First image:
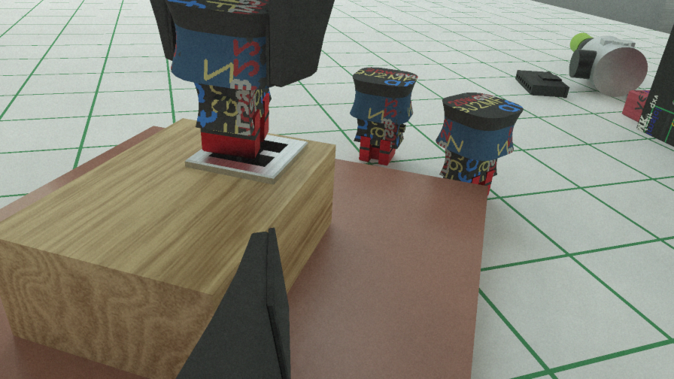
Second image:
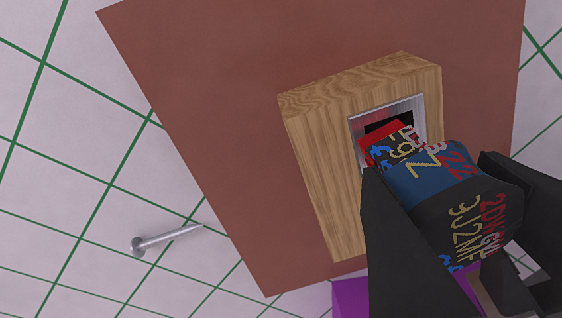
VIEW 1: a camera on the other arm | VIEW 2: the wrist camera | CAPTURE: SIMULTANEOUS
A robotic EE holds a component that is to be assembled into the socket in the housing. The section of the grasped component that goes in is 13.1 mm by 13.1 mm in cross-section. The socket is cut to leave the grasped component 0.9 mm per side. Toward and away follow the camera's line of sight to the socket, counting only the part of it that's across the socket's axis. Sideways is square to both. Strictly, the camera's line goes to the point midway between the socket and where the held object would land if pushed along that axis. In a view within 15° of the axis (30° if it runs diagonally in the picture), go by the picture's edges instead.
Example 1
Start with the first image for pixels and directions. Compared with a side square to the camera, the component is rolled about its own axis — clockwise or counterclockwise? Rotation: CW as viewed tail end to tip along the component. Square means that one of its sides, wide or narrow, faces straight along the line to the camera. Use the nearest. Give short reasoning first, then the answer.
Across its tip, its midline runs from [212, 138] to [260, 146]
Square to the camera, that would run from [211, 142] to [261, 142]
So it's rolled about 18° clockwise
=> Clockwise
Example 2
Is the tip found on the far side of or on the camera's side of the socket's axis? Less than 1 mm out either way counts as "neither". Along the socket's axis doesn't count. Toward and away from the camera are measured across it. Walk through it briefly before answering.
The first image: tip at [236, 142], socket at [249, 149]
The second image: tip at [381, 144], socket at [391, 138]
Let g be the gap along the axis, d the offset away from the first image's camera, and s the offset to the right in the first image
s ≈ -3.2 mm
In the first image it looks 2.0 mm out along the axis: 0.91 g + 0.4 d + 0.01 s = 2.0
In the second image it looks -0.7 mm out along the axis: 0.6 g - 0.8 d + 0.01 s = -0.7
Solving: g = 1.4 mm, d = 1.9 mm
=> Far side
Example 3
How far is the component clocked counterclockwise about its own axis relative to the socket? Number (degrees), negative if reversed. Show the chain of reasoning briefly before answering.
Across its tip, its midline runs from [212, 138] to [260, 146]
Matched to the socket, that would run from [214, 136] to [259, 148]
So it's rolled about 10° counterclockwise
=> 10
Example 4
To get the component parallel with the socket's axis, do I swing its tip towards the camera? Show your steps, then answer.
If it were straight, the component would be seen about 67° from end-on
It's seen about 58° from end-on
Its tail end leans 67 - 58 = 9° towards the camera, so its tip points away from the camera
=> Yes
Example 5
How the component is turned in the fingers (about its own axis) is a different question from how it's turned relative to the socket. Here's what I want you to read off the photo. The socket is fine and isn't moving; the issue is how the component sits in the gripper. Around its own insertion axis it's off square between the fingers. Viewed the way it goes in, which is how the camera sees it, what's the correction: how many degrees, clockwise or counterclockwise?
23 degrees clockwise
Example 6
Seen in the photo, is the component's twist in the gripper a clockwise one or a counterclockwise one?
It's a counterclockwise twist.
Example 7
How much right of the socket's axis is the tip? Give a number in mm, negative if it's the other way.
-3.2
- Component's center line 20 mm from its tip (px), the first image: [234, 67]
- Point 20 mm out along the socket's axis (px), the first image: [247, 71]
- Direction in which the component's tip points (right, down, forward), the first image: [-0.09, 0.80, 0.59]
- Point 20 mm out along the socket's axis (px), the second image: [424, 173]
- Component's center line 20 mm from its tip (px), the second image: [419, 186]
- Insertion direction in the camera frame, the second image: [-0.10, -0.50, 0.86]
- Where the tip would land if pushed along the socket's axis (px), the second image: [379, 142]
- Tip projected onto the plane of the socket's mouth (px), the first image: [236, 147]
